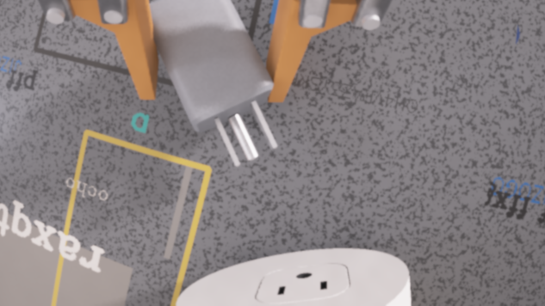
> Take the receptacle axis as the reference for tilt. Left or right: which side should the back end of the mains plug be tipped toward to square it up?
Right
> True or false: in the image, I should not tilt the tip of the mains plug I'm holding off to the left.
False
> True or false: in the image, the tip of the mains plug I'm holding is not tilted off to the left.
True
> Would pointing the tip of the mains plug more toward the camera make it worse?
Yes
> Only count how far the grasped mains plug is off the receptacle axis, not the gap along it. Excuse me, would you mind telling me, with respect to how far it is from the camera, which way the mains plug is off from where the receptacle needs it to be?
Too far from the camera
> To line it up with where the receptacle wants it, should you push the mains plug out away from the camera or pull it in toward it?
Pull in
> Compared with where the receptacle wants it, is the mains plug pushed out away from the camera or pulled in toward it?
Pushed out
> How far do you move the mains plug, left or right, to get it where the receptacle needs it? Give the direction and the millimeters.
9.4 mm right
